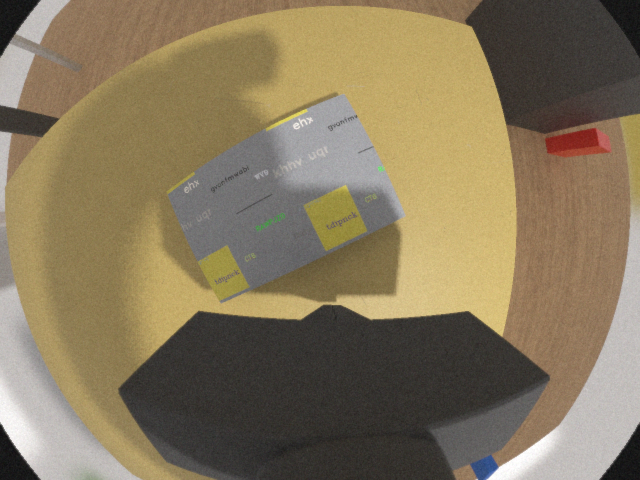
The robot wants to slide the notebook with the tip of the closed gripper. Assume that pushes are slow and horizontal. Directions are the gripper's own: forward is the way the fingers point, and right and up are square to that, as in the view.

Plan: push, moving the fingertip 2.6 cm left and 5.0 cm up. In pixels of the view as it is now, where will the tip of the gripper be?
(293, 234)

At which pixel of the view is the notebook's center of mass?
(277, 199)

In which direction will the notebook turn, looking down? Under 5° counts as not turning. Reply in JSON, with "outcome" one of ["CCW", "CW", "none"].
{"outcome": "none"}
